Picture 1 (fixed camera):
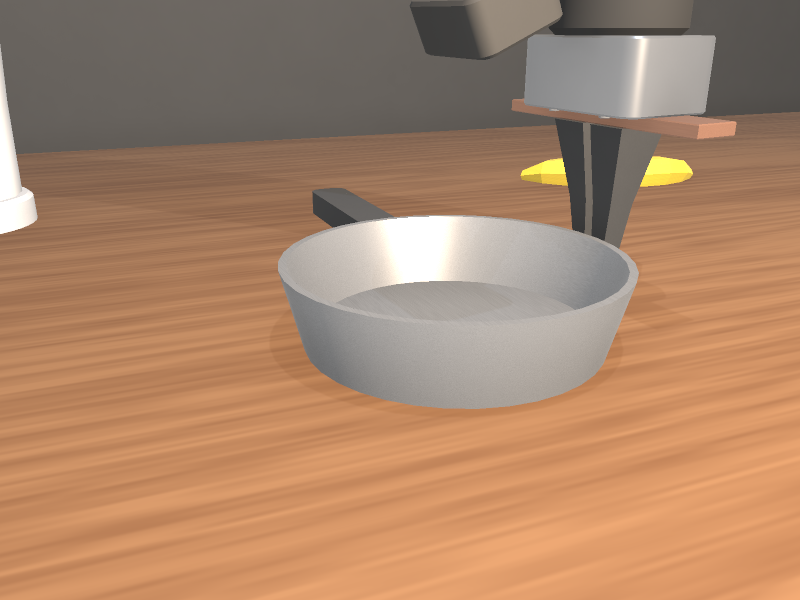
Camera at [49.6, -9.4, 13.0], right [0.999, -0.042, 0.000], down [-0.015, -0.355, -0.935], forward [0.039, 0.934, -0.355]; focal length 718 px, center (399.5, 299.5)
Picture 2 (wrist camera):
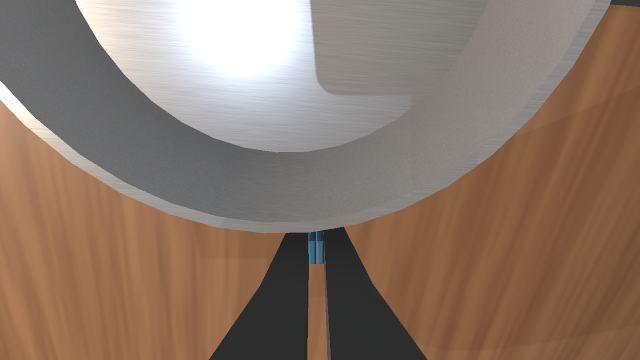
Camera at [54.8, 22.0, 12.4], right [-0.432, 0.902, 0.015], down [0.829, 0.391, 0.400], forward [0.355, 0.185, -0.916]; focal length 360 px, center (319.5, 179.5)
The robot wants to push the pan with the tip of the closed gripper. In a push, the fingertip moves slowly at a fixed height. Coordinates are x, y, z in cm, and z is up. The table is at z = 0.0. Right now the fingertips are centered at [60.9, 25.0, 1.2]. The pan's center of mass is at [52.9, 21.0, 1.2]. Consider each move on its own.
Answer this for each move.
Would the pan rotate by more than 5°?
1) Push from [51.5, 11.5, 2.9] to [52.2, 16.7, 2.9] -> No
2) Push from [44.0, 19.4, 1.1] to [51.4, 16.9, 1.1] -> Yes
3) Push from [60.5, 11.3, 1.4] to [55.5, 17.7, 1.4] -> No
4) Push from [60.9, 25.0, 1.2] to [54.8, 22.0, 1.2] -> No
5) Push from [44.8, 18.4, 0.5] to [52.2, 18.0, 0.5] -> Yes
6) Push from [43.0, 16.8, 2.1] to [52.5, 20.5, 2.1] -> No
